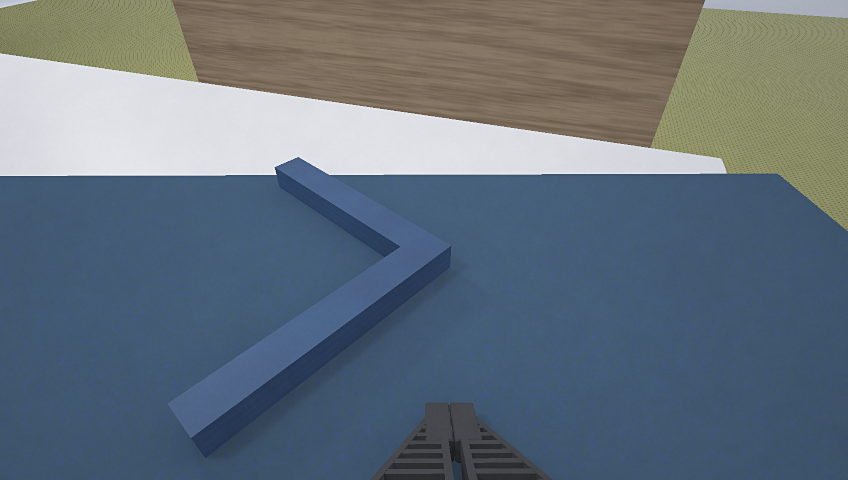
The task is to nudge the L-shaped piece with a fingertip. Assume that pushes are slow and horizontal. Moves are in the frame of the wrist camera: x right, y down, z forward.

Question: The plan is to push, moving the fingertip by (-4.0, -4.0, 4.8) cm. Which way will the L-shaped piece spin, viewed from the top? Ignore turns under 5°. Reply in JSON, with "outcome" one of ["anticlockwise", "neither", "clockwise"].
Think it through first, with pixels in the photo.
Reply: The push goes from (449, 412) to (359, 287).
In the photo, it goes mostly up.
The center of mass is at (340, 259).
The push's line passes through the center of mass.
Pushing up, through the center of mass, slides it with almost no turn.
Answer: {"outcome": "neither"}

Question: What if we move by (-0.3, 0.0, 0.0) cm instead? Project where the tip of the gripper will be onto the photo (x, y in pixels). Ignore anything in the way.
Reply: (440, 412)

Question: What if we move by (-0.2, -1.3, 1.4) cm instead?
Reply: (440, 364)

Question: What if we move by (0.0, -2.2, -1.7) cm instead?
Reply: (450, 365)

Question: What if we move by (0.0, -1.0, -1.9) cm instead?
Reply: (452, 405)
